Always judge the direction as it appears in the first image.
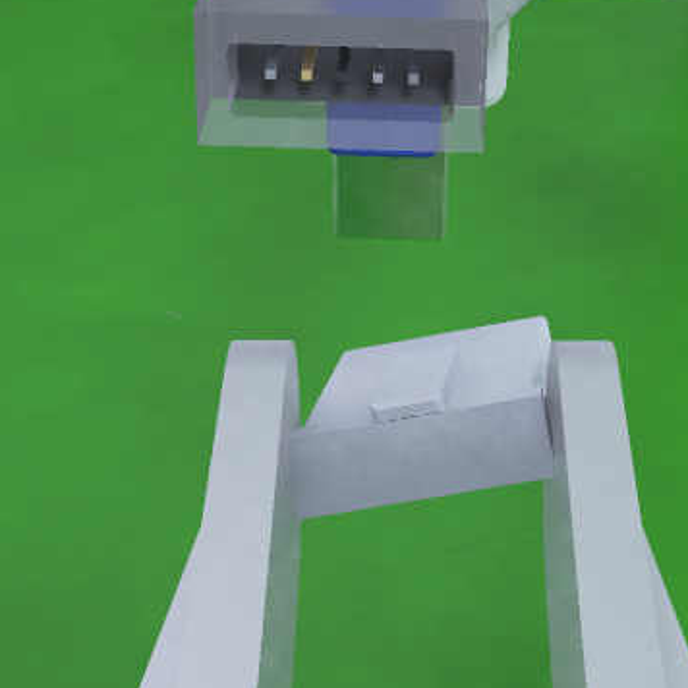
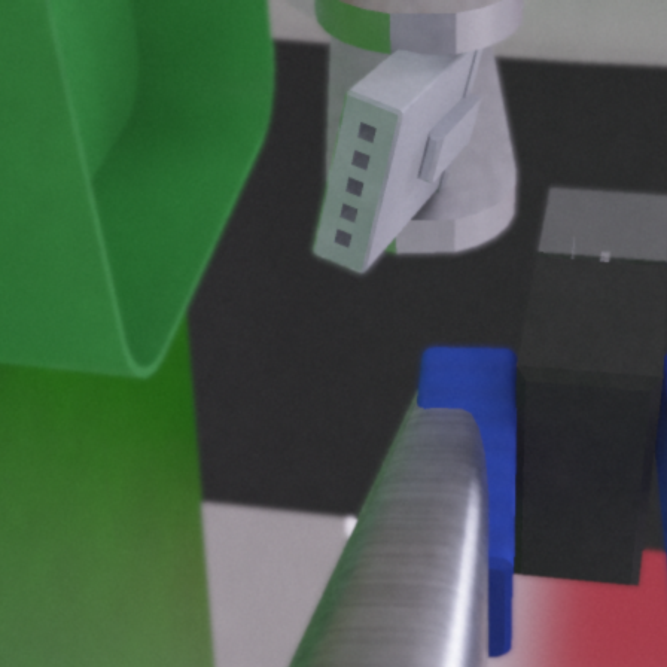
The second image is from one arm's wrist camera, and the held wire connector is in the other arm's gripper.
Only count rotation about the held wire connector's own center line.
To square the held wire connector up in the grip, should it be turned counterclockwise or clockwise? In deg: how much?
clockwise, 12 degrees
